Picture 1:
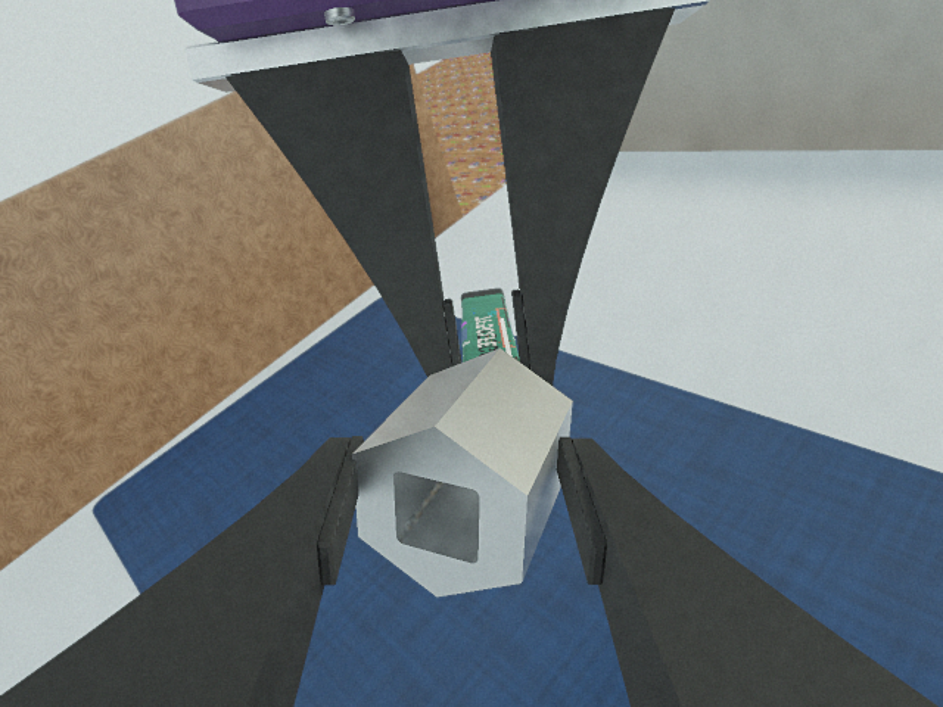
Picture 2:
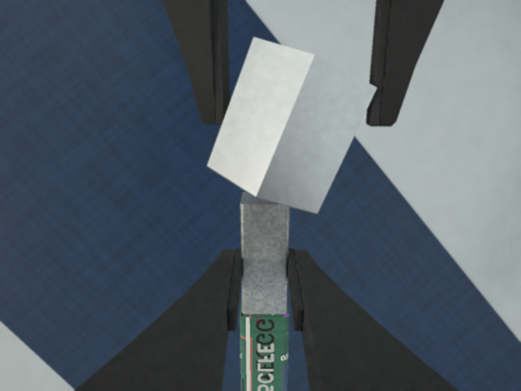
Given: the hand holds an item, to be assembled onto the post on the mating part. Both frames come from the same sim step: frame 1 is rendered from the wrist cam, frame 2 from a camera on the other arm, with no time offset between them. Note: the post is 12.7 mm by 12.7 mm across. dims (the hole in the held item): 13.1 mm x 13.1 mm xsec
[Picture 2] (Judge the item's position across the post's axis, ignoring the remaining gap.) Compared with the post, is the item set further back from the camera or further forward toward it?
Further forward
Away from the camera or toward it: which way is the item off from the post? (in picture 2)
toward
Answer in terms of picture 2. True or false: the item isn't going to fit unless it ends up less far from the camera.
False
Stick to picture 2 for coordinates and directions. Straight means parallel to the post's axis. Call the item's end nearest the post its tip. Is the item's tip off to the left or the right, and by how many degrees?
The left, 22°
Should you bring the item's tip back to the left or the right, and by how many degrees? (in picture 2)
The right, 22°
